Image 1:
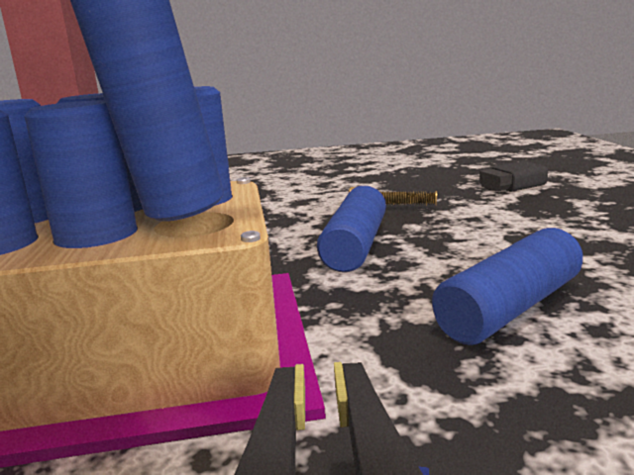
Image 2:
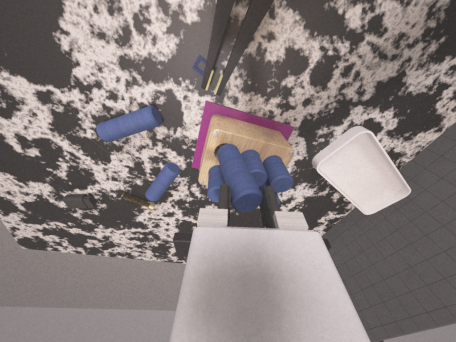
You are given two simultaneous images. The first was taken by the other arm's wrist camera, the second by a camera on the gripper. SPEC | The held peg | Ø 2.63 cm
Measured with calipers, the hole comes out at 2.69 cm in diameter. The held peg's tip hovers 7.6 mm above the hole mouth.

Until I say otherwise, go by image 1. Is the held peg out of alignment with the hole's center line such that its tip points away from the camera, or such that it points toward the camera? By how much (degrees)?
Away, 1°
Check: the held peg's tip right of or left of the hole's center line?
Left
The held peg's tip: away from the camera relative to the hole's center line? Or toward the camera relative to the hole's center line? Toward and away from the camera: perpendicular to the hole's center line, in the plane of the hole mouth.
Toward
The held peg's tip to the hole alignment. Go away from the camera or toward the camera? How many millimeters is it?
Away, 5.0 mm
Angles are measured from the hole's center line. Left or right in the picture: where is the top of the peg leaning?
Left
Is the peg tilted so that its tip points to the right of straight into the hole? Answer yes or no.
yes
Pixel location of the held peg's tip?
(186, 207)
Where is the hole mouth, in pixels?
(194, 224)
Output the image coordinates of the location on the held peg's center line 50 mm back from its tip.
(136, 50)
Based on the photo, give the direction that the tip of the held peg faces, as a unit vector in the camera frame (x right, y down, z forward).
[0.20, 0.90, 0.39]
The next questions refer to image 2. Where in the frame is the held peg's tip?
(227, 152)
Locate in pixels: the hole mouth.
(225, 153)
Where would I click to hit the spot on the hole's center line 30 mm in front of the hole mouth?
(226, 167)
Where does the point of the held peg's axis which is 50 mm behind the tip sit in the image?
(238, 179)
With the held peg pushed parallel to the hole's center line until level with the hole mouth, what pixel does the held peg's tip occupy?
(227, 149)
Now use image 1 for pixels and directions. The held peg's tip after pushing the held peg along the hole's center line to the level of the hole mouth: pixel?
(189, 229)
